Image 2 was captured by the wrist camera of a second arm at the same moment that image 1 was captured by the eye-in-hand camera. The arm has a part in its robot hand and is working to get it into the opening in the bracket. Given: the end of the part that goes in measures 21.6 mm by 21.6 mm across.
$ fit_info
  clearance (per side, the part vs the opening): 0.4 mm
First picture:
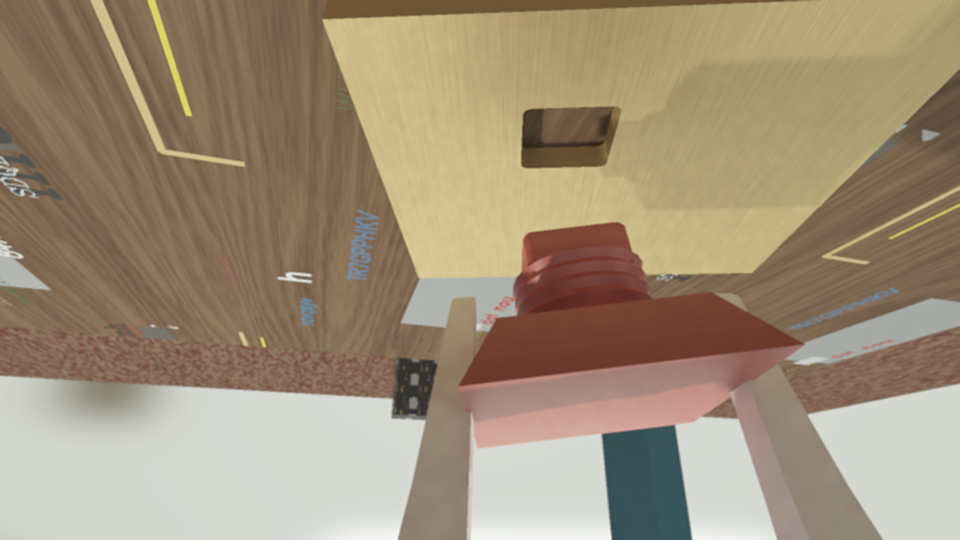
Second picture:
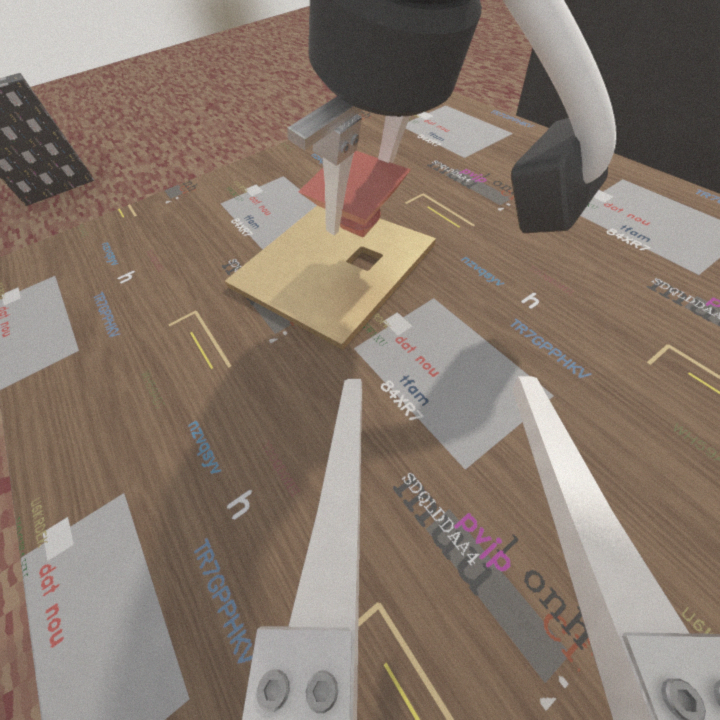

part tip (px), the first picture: (568, 251)
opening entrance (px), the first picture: (567, 140)
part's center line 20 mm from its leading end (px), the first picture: (587, 334)
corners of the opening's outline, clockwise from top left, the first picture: (522, 108), (623, 105), (605, 166), (520, 168)
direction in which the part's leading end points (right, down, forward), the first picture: [-0.11, -0.87, 0.48]
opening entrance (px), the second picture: (364, 258)
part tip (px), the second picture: (359, 223)
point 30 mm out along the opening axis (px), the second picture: (361, 225)
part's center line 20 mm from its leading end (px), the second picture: (356, 200)
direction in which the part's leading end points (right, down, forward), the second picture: [0.10, 0.46, 0.88]
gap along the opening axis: 29.1 mm
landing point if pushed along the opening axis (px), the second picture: (362, 255)
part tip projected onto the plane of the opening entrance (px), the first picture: (560, 147)
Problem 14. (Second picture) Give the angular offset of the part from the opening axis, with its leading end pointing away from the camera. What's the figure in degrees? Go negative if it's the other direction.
7.1
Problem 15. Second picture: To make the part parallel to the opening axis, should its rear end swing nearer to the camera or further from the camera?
further
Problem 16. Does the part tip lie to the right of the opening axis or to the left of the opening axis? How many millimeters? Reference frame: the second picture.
1.3 mm left
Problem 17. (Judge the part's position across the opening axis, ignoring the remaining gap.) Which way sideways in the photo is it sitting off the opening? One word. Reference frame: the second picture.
left
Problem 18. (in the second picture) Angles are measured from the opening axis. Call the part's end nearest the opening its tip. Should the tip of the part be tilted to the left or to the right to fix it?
The tip should be tilted to the left.
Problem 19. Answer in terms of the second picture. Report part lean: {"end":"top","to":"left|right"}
{"end":"top","to":"left"}
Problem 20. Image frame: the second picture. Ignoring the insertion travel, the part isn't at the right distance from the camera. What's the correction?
Bring it closer to the camera.
